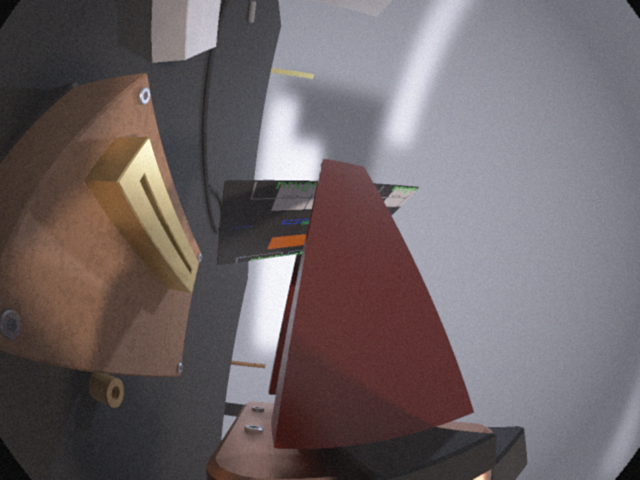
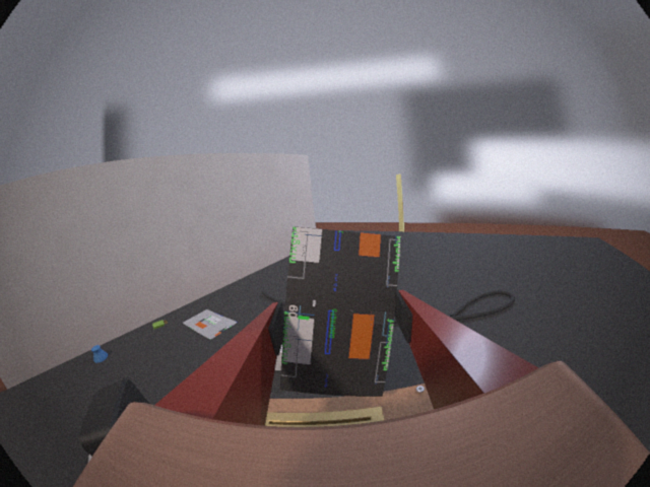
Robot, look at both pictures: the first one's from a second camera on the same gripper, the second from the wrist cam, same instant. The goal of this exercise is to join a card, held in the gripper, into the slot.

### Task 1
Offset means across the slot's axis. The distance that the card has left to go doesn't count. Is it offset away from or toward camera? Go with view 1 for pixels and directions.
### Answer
Away
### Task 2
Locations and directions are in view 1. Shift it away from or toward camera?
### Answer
Toward
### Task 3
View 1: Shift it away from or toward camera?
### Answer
Toward
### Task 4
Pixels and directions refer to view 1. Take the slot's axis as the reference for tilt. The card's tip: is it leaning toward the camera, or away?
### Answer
toward
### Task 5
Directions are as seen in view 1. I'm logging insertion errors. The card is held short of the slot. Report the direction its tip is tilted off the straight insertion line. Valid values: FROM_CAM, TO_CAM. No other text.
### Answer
TO_CAM
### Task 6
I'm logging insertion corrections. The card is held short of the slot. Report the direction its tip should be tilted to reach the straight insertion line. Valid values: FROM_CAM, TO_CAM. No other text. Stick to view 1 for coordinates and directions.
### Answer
FROM_CAM
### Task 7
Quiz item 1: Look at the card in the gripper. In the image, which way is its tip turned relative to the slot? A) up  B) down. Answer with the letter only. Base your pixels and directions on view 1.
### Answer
B
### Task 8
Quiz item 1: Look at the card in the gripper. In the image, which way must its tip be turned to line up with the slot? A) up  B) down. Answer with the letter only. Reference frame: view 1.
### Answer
A
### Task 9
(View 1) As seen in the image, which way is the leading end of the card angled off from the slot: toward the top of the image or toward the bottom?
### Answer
bottom
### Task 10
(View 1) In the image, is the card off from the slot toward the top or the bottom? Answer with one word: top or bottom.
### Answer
top
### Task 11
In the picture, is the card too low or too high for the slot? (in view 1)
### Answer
It's too high in the picture.
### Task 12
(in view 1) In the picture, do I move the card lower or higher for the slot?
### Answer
Move it lower in the picture.
